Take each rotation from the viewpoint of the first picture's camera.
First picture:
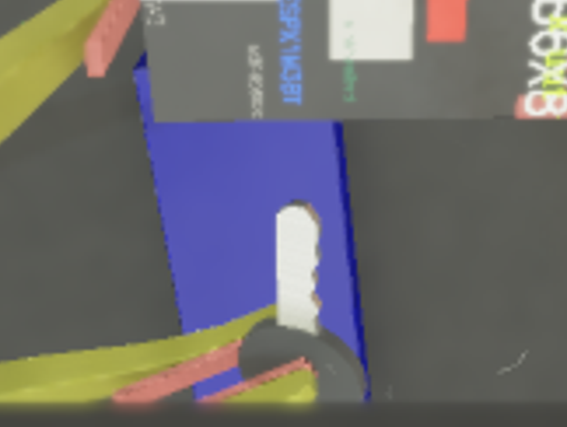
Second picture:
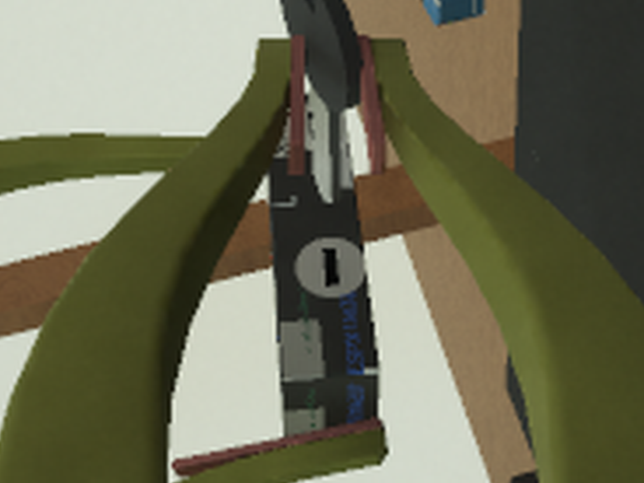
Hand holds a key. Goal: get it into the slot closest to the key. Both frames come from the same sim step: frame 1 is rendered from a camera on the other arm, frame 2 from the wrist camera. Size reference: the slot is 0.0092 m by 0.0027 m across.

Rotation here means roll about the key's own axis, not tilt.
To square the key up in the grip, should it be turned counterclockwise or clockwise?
Counterclockwise
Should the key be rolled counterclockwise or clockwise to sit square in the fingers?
Counterclockwise
